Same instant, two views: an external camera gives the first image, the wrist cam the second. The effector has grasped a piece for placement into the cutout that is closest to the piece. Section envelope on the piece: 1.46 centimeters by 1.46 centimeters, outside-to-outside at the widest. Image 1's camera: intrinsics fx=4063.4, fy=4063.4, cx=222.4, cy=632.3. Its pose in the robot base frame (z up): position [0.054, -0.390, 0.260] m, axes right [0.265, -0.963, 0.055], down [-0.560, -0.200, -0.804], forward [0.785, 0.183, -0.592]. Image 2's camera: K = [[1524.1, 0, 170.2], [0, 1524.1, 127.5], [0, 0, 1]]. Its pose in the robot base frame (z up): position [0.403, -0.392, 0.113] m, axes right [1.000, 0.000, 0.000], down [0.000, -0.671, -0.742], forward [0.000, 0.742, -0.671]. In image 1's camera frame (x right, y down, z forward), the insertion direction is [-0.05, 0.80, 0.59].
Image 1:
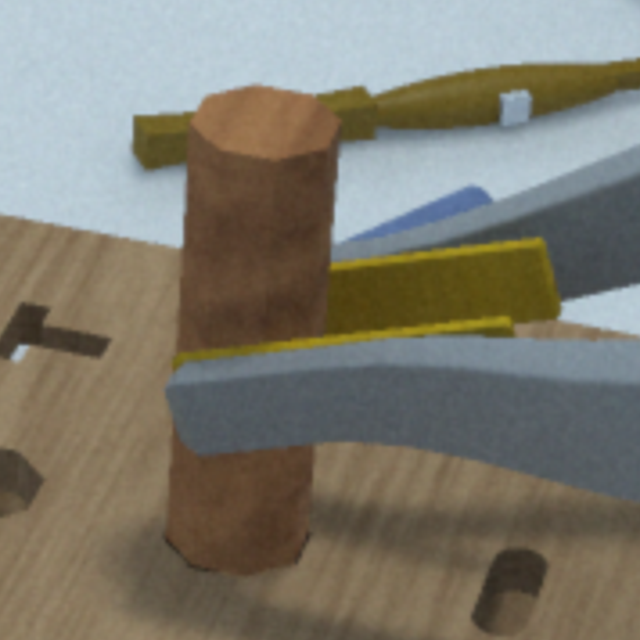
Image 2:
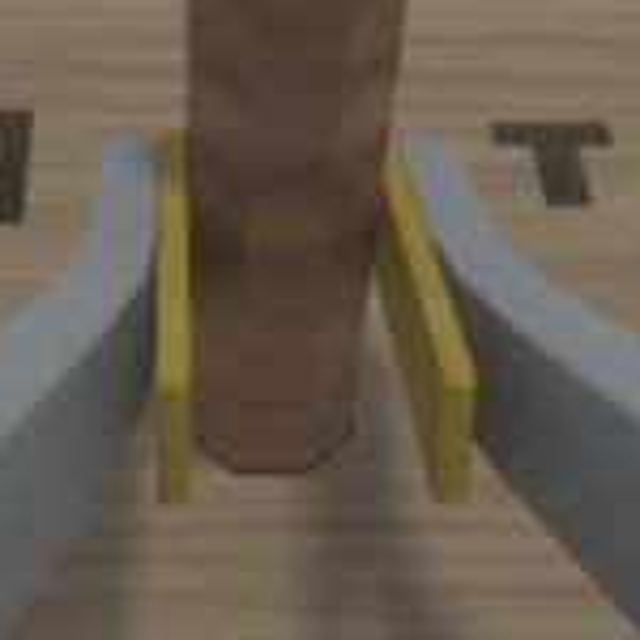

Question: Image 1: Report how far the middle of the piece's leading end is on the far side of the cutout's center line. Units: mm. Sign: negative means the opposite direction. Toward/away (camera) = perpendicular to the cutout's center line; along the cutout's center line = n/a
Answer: 0
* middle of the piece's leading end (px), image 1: (237, 534)
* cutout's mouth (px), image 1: (237, 535)
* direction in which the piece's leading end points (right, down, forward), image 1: [-0.05, 0.80, 0.59]
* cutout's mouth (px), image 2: (265, 402)
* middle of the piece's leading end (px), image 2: (266, 401)
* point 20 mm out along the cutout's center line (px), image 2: (276, 246)
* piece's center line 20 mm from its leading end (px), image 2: (276, 245)
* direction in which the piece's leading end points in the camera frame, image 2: [0.00, 0.74, 0.67]
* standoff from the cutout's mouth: 0 mm
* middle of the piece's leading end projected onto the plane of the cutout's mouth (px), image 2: (265, 402)
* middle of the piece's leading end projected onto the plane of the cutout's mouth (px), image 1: (237, 535)
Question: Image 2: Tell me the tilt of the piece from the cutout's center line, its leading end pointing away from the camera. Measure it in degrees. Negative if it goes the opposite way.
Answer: 0
